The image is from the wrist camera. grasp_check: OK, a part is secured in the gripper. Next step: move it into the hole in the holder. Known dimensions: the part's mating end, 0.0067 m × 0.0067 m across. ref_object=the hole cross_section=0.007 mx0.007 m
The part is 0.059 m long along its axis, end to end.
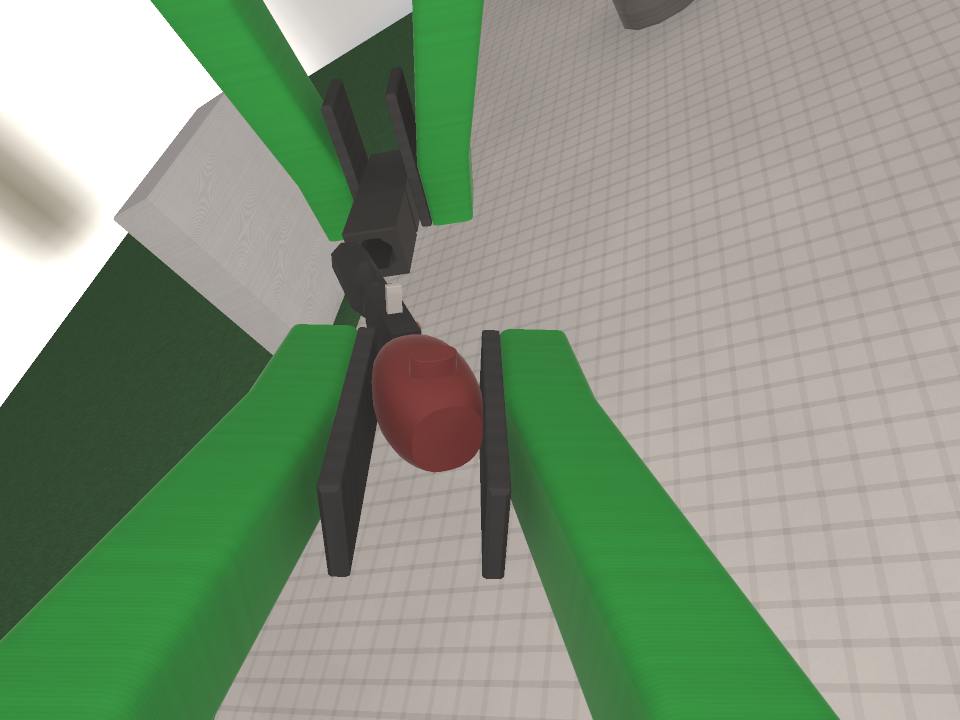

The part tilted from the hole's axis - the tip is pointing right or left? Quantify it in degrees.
18° left

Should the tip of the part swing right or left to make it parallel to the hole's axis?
Right

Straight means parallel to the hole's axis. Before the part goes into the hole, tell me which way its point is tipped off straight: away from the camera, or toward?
Away

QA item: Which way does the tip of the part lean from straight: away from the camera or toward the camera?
The tip leans 16° away from the camera.

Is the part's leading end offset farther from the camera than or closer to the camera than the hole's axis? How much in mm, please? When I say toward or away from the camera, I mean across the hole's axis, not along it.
1.5 mm closer

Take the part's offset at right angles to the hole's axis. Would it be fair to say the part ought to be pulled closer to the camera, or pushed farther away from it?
pushed
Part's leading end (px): (349, 258)
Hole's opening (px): (376, 255)
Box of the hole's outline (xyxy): [357, 239, 394, 270]
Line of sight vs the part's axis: 25°
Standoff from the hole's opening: 6.0 mm
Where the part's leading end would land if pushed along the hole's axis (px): (354, 241)
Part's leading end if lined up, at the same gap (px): (371, 271)
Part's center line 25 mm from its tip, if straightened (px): (322, 340)
